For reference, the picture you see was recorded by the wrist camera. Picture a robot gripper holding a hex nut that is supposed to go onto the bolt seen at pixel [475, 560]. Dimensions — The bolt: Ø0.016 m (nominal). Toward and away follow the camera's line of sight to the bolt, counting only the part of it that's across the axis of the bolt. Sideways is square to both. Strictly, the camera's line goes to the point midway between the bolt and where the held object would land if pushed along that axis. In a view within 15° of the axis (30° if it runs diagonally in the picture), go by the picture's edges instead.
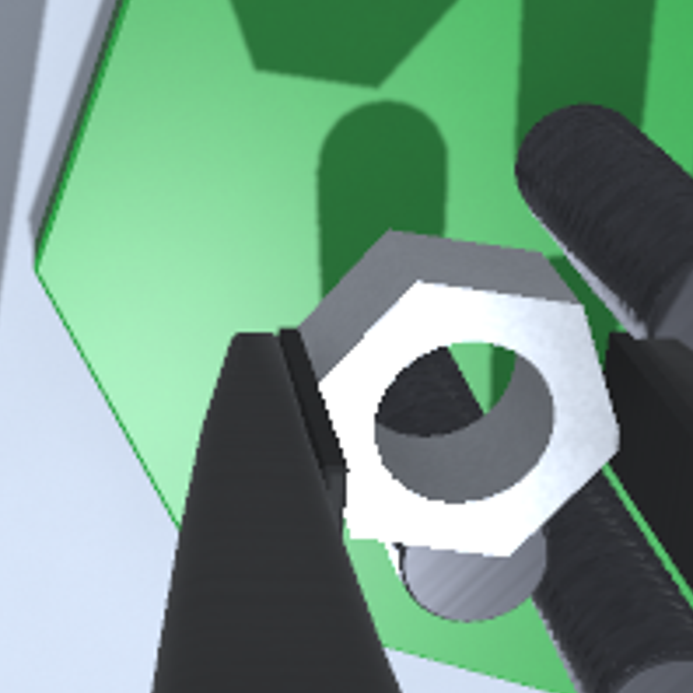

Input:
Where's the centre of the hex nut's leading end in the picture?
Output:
x=431, y=362

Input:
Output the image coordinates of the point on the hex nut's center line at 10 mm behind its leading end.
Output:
x=454, y=406

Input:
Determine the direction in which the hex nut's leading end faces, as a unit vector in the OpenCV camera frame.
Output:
[0.00, -0.39, 0.92]

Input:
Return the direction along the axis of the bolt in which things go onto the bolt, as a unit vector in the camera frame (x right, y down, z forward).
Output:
[0.00, -0.39, 0.92]

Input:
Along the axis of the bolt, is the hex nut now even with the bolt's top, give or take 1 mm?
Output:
Yes

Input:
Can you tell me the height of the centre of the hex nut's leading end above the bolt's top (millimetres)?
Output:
0.2 mm

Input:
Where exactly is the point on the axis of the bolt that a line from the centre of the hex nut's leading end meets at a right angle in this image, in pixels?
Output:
x=475, y=561

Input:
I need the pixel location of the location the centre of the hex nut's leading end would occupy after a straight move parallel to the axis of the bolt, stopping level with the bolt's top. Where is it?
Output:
x=431, y=361

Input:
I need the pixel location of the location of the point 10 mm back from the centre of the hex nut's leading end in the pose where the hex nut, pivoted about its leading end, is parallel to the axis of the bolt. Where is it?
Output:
x=454, y=406

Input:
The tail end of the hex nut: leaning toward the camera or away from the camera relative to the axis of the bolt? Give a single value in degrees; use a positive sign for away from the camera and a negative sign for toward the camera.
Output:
0

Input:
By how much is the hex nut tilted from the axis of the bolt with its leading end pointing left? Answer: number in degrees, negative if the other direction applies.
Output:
0

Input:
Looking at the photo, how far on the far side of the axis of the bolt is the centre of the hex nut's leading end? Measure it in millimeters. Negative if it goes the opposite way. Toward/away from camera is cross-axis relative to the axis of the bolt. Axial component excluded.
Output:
-22.8
